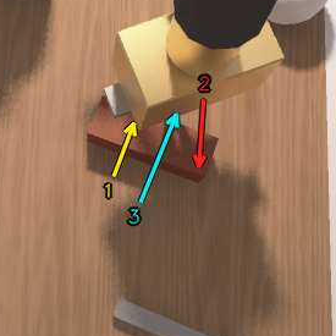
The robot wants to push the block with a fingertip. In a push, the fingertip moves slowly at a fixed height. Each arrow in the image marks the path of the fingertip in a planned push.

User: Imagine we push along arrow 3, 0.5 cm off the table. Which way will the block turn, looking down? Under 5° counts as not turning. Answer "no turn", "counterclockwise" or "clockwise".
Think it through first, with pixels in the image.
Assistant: The push goes from (140, 201) to (176, 115).
In the image, it goes mostly up.
The center of mass is at (151, 139).
The push's line passes right of the center of mass.
Pushing up, right of the center of mass, turns it counterclockwise.
Answer: counterclockwise
